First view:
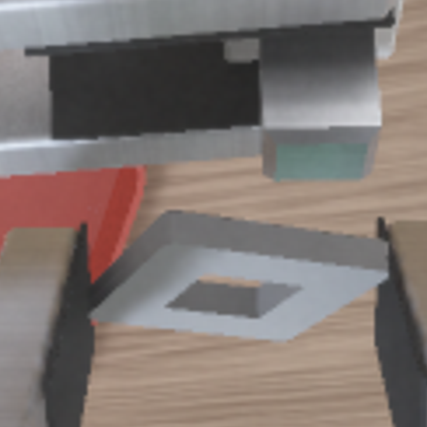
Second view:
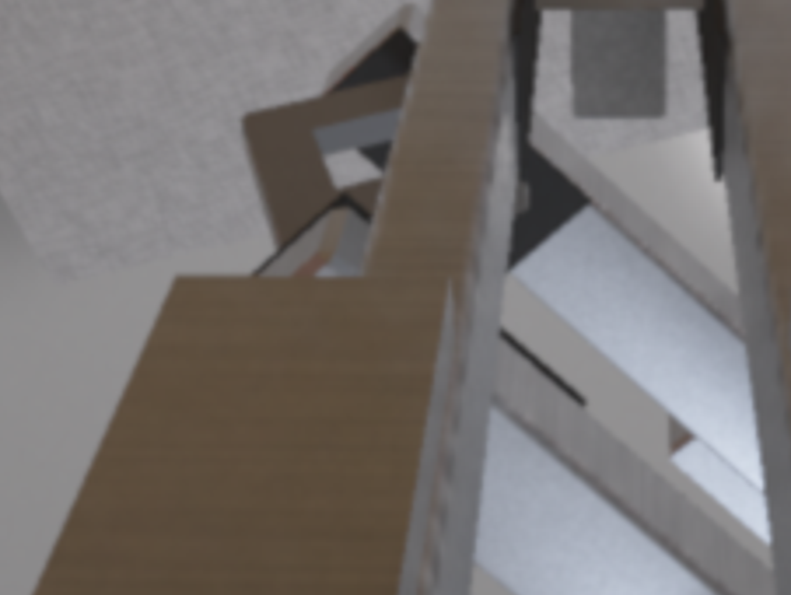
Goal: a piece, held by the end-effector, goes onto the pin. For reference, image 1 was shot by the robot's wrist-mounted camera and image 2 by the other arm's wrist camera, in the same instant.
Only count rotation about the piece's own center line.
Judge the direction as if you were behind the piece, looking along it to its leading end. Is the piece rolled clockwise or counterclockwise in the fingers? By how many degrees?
Clockwise, 25°

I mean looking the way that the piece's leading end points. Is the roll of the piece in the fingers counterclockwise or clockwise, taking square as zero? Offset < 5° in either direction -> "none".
Clockwise

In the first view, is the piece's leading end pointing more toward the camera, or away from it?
Away

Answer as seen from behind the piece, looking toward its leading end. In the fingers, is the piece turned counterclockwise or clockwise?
Clockwise
